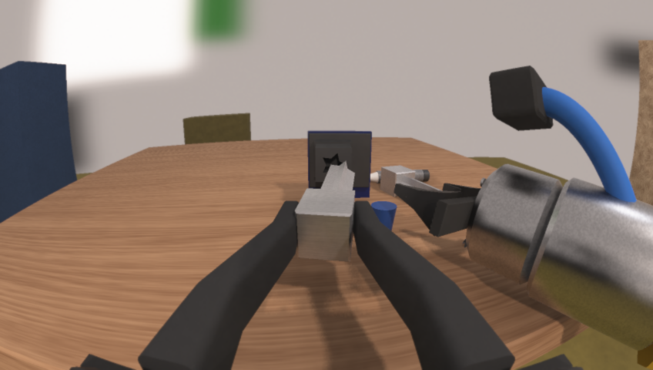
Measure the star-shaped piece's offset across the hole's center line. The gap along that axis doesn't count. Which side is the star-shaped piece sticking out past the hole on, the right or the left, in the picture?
right
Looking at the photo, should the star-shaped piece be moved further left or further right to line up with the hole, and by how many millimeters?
Further left, 6.2 mm
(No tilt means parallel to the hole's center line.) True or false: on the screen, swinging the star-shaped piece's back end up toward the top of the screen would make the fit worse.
False
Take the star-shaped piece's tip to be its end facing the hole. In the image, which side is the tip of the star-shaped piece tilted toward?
Right
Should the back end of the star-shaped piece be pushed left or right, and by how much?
Right, 8°
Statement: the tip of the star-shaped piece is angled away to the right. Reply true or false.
true
